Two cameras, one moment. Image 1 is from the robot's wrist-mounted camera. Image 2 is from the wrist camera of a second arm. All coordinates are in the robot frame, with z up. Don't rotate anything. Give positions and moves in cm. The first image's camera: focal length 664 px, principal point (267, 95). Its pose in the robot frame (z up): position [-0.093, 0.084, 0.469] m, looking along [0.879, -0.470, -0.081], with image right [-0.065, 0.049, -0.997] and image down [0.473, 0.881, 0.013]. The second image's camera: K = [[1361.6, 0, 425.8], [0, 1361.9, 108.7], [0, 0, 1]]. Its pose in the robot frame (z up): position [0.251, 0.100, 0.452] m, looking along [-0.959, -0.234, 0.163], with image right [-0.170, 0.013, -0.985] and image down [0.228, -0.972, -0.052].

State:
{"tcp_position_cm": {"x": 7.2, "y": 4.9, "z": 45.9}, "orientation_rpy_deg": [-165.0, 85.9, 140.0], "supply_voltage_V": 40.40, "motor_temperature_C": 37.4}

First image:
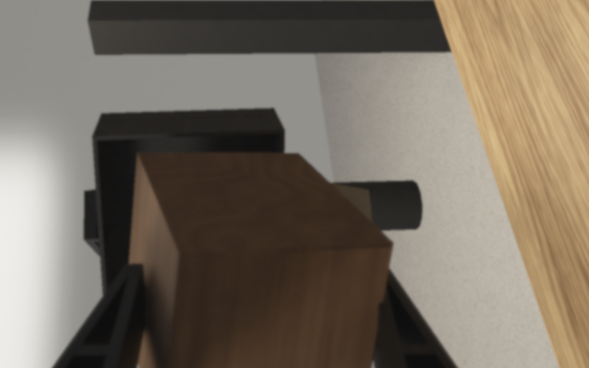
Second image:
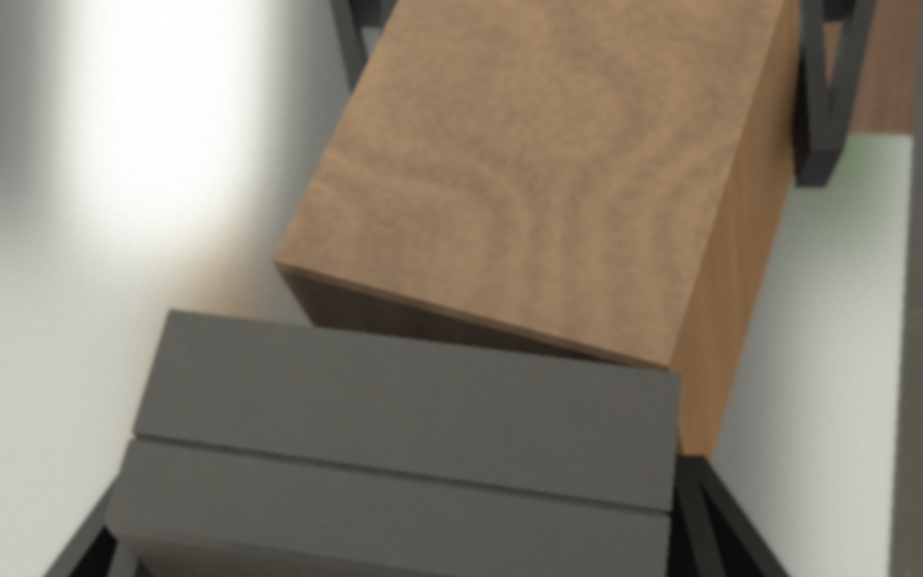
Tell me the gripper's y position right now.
4.9 cm
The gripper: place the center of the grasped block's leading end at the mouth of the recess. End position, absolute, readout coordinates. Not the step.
{"x": 7.5, "y": 4.6, "z": 46.5}
